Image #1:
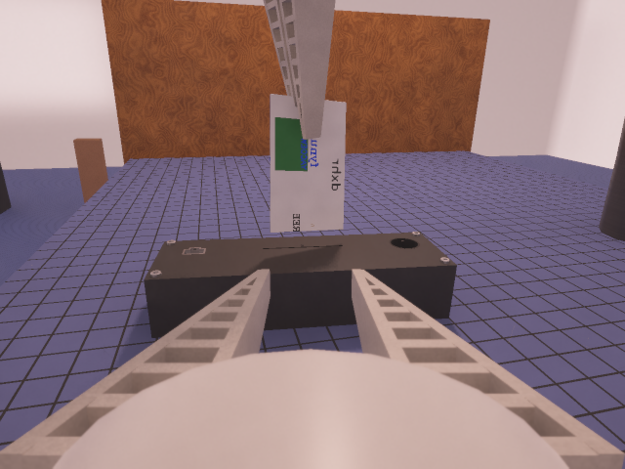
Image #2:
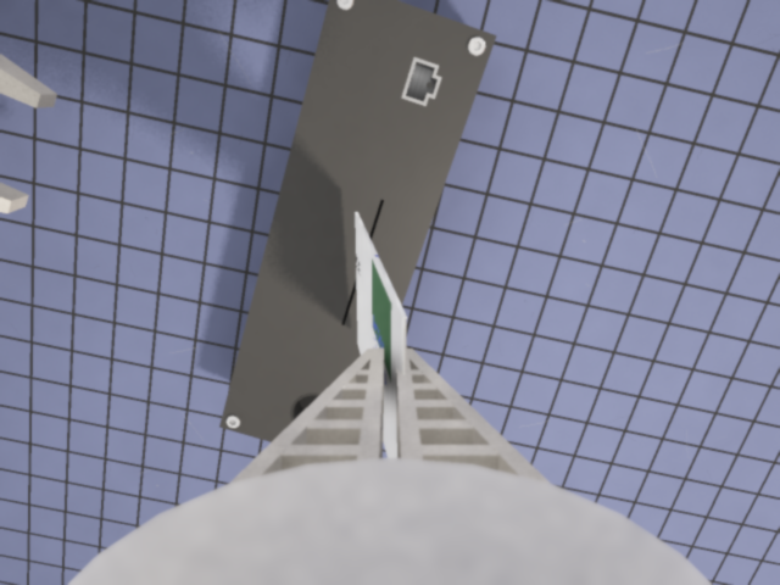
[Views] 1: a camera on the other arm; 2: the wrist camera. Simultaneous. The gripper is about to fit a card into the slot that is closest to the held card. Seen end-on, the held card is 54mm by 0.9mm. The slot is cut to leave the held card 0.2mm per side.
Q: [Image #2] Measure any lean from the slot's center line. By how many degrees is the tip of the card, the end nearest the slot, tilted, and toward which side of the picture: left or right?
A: 13° to the left
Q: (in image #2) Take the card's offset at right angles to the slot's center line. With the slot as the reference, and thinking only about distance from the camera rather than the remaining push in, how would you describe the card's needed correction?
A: Closer to the camera
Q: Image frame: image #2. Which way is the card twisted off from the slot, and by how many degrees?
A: Counterclockwise, 18°
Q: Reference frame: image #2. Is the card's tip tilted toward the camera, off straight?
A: Yes.
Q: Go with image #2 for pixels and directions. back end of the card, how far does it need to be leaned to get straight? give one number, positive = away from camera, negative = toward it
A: -2°
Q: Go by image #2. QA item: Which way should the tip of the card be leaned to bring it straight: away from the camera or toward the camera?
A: The tip should be leaned 2° away from the camera.
